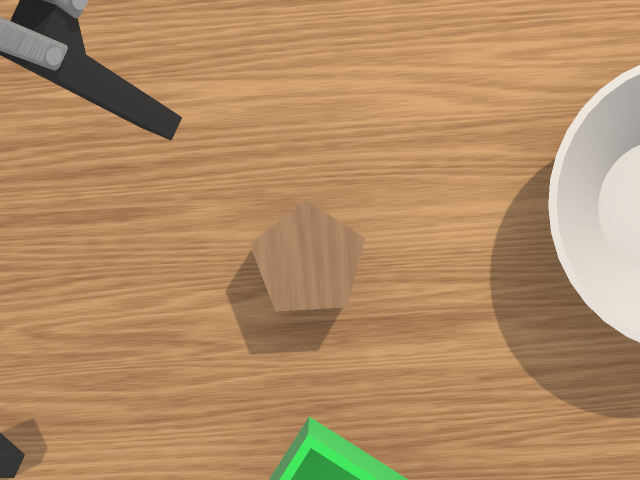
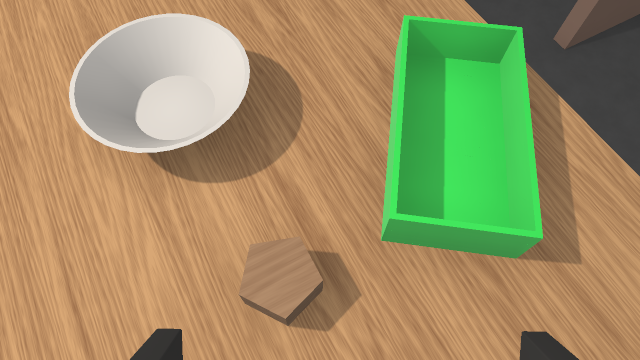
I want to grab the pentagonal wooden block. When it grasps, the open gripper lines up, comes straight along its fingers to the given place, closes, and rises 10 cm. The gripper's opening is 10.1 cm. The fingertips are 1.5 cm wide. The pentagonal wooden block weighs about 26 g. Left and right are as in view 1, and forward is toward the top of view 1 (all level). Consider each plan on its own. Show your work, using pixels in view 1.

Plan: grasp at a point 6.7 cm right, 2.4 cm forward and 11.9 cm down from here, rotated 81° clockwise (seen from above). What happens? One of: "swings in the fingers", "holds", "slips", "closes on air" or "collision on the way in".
Open fingertips: [201, 187] and [424, 253]
Their height above the table: 2.5 cm
Way in: clear.
The fingers overlap it by 0.5 cm from their tips.
They meet a corner or a slope.
That's too steep for friction to hold.
Answer: slips

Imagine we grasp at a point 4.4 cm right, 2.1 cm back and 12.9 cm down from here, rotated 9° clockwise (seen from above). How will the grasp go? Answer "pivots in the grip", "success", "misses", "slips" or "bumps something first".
Open fingertips: [197, 416] and [323, 228]
Their height above the table: 1.5 cm
Way in: a finger hits the pentagonal wooden block at [295, 208].
Answer: bumps something first

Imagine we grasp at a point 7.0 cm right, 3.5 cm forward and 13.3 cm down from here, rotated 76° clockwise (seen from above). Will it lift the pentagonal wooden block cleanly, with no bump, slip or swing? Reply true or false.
Open fingertips: [208, 175] and [428, 218]
Their height above the table: 1.1 cm
Way in: clear.
The fingers overlap it by 0.5 cm from their tips.
They only catch its edge, so the first finger pushes it aside.
Answer: false

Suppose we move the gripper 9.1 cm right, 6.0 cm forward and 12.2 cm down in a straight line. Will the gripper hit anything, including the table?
Path of the gripper's tip: [83, 287] to [368, 137]
Height above the table: 14.4 cm to 2.3 cm
After 15.5 cm, a finger hits the pentagonal wooden block at [294, 244].
Answer: Yes

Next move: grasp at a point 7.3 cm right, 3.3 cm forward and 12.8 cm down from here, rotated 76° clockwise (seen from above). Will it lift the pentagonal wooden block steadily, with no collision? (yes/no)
Open fingertips: [214, 179] and [437, 222]
Their height above the table: 1.7 cm
Way in: clear.
The fingers overlap it by 0.7 cm from their tips.
They only catch its edge, so the first finger pushes it aside.
Answer: no

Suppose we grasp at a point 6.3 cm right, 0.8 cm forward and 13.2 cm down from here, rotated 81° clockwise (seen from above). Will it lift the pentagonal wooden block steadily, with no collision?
Open fingertips: [196, 226] and [412, 289]
Their height above the table: 1.2 cm
Way in: clear.
The fingers overlap it by 2.2 cm from their tips.
Width at the pads: 4.7 cm
Once gripped, the pads press on it head-on.
Weight: about 26 g
Center of mass: [308, 259]
The pads can hold that.
Answer: Yes.
